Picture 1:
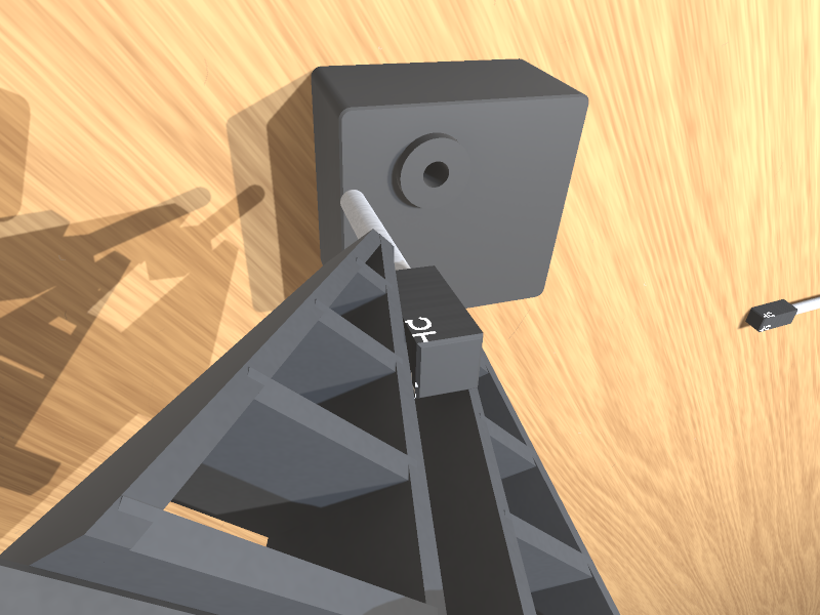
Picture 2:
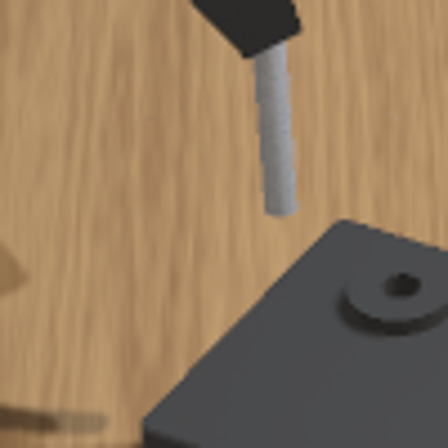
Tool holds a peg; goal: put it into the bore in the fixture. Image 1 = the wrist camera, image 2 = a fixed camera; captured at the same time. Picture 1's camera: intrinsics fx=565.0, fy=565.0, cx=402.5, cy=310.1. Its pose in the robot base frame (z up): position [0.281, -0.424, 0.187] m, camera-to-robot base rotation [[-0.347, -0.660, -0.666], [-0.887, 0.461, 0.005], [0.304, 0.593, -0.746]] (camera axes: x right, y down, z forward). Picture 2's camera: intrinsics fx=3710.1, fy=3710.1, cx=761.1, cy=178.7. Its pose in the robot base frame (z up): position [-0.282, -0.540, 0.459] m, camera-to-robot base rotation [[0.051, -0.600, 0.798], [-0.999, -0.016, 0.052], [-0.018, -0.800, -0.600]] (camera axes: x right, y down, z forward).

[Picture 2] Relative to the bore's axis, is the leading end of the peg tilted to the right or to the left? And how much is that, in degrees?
Left, 2.2 degrees

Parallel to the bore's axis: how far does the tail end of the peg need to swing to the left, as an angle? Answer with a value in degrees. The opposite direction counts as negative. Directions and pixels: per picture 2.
+2.2

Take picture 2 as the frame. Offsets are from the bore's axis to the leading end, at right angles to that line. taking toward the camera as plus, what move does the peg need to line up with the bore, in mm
+13.4 mm

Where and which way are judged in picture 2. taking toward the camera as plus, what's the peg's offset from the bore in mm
-13.4 mm

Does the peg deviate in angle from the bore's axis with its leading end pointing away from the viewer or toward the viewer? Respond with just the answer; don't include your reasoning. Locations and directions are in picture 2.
Toward

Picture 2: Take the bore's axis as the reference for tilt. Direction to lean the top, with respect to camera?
Toward the camera.
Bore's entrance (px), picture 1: [436, 174]
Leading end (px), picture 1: [352, 201]
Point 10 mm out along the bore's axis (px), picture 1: [451, 192]
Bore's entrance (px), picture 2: [401, 286]
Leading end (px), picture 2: [280, 208]
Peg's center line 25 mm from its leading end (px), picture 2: [271, 80]
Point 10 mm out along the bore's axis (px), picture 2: [396, 240]
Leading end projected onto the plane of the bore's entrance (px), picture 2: [286, 250]
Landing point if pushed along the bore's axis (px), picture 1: [343, 184]

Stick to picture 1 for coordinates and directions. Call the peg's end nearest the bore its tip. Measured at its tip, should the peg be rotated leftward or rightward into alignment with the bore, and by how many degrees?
Leftward, 1.6°

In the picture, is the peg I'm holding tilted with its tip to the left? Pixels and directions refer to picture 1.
No
